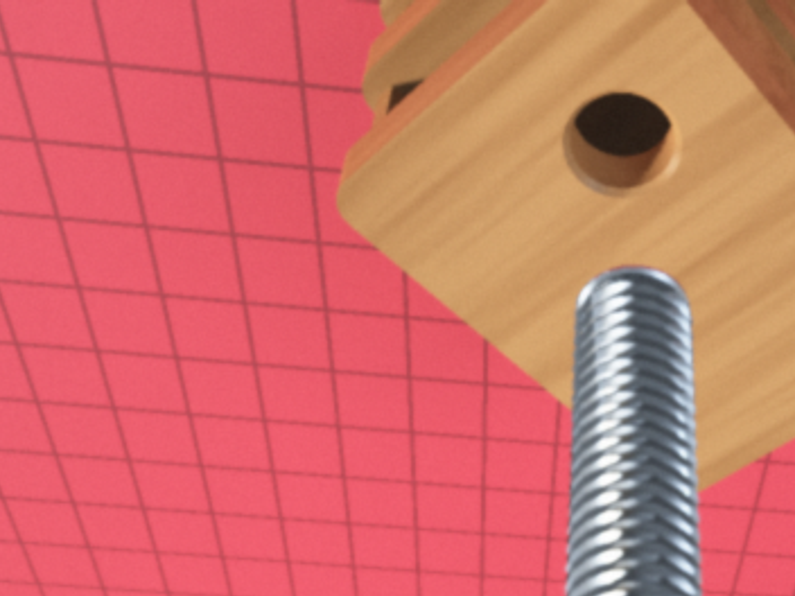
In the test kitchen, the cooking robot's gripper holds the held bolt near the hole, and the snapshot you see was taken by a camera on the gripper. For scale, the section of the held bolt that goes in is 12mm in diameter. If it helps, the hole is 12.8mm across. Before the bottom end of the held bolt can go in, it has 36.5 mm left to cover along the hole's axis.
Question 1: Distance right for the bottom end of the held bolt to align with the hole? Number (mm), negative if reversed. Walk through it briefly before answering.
Tip at [633, 309], hole at [622, 145]
Gap along the axis ≈ 36.5 mm
Pushed straight in, it lands at [635, 106]
Its miss has a component of 12.4 px right
Scale that way ≈ 8.41 px/mm
Offset = 12.4 / 8.41 = 1.5 mm
Answer: -1.5

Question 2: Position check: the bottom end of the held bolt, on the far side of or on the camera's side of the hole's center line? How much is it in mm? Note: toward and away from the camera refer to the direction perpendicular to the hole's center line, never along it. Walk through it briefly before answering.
Tip at [633, 309], hole at [622, 145]
Gap along the axis ≈ 36.5 mm
Pushed straight in, it lands at [635, 106]
Its miss has a component of 39.5 px towards the camera
Scale that way ≈ 7.74 px/mm
Offset = 39.5 / 7.74 = 5.1 mm
Answer: camera's side, 5.1 mm
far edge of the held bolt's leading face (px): [632, 353]
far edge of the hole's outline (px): [621, 192]
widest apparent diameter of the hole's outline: 106 px
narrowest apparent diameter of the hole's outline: 95 px
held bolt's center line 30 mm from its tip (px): [633, 533]
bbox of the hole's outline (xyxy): [569, 96, 675, 192]
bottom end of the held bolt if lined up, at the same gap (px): [618, 348]
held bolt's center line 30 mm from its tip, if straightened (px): [631, 532]
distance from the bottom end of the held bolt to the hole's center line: 5.3 mm
